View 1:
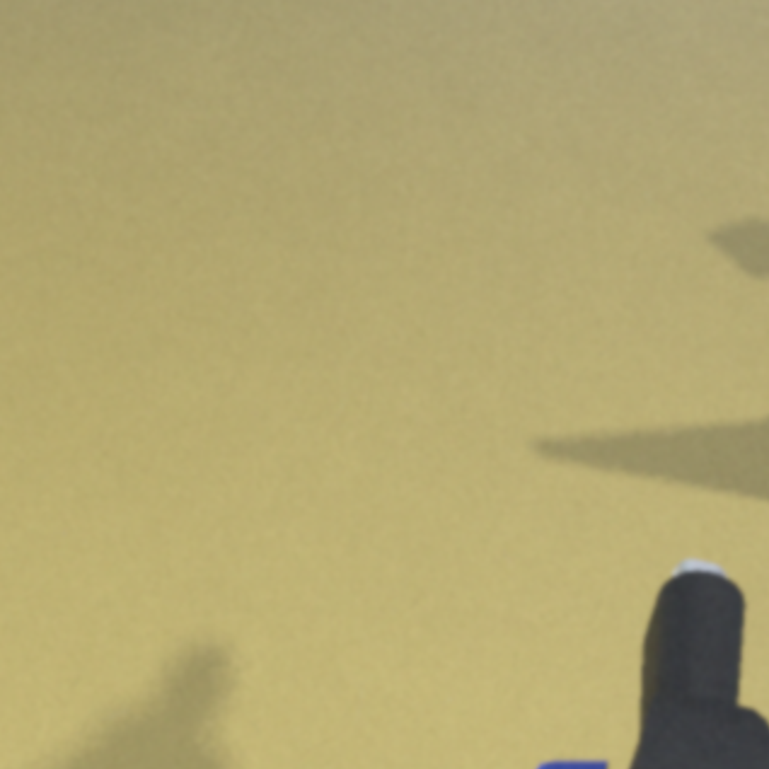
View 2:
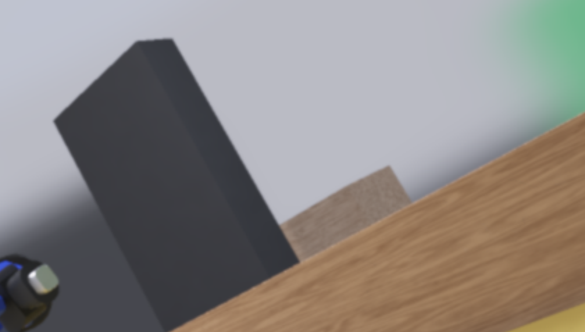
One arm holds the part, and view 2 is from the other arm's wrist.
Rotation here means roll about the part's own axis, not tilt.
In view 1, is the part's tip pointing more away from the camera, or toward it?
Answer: away
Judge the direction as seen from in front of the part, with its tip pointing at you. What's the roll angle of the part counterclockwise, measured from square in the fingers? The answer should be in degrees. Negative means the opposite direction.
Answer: 15
